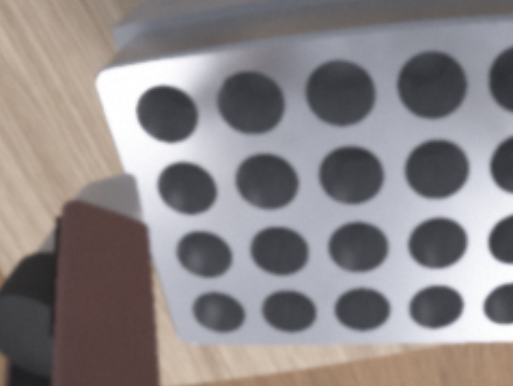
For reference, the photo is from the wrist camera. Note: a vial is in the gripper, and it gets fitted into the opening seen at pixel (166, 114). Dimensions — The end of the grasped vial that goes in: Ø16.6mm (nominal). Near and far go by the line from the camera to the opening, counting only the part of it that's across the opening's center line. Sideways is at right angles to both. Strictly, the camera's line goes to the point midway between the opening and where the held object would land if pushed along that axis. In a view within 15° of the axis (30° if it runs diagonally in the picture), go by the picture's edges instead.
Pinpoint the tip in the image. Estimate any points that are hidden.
(129, 179)
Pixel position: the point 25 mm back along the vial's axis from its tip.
(93, 237)
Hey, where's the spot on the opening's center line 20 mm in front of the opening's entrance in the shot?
(144, 148)
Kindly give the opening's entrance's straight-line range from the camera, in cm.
16.4 cm
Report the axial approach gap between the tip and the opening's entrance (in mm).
20.0
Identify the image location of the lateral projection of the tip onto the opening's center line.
(144, 148)
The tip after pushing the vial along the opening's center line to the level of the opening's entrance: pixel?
(151, 143)
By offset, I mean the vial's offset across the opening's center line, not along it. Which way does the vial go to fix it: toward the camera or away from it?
Toward the camera, 10.0 mm.
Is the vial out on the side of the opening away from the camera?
Yes
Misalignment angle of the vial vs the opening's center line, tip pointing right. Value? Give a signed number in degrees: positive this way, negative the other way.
0.0
